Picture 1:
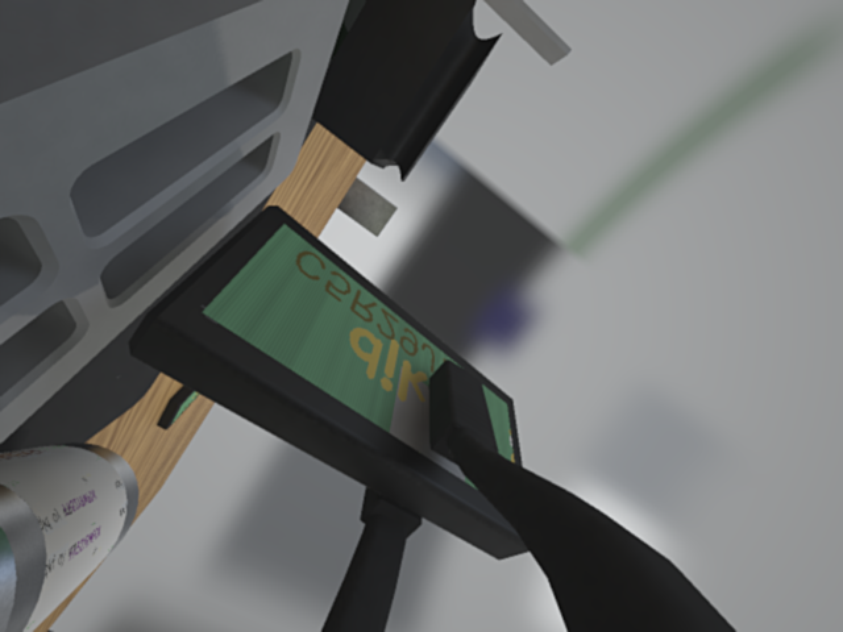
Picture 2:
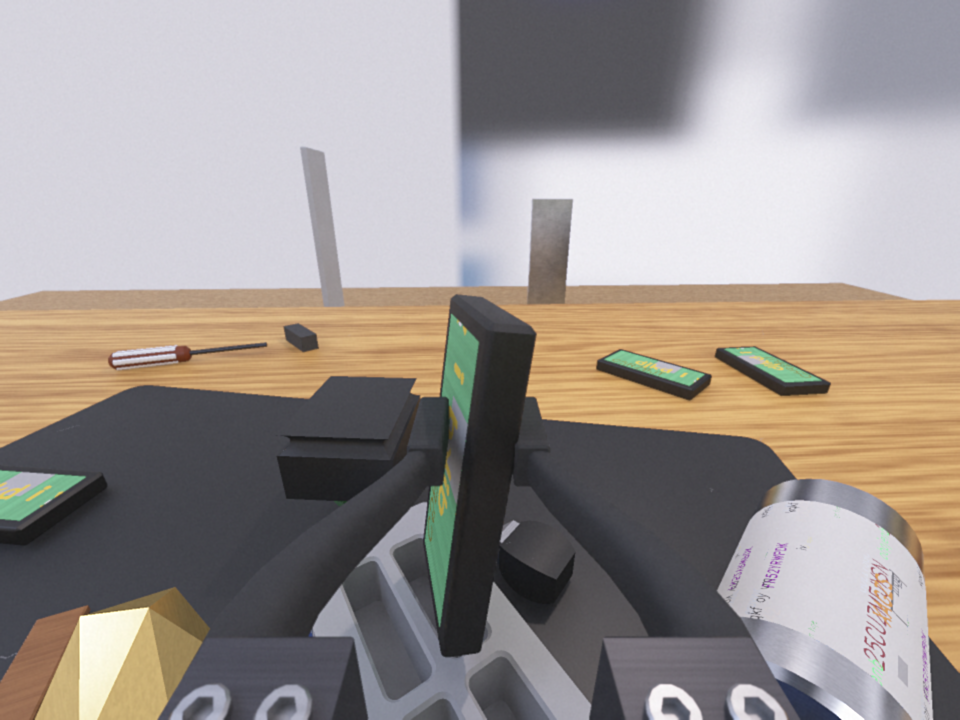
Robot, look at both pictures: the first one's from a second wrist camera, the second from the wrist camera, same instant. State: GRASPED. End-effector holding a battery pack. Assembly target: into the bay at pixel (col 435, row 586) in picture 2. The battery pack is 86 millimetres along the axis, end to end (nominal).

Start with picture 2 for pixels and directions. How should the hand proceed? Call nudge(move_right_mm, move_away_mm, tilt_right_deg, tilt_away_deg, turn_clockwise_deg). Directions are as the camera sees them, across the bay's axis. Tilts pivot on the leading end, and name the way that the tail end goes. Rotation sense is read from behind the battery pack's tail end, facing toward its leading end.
nudge(-3.6, 7.6, -8, -6, -20)
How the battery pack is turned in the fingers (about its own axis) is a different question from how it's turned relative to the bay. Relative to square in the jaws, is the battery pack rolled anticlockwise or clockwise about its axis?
Anticlockwise
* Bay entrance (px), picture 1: [207, 209]
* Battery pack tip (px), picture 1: [212, 259]
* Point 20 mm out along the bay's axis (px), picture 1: [298, 270]
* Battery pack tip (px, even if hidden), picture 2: [447, 590]
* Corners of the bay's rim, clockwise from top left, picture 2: [390, 549], [422, 533], [491, 633], [453, 659]
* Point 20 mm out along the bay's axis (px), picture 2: [432, 540]
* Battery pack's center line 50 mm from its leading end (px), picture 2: [468, 440]
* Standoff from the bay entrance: 7.2 mm
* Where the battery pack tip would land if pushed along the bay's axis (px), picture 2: [448, 607]
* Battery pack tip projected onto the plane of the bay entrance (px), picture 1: [174, 235]
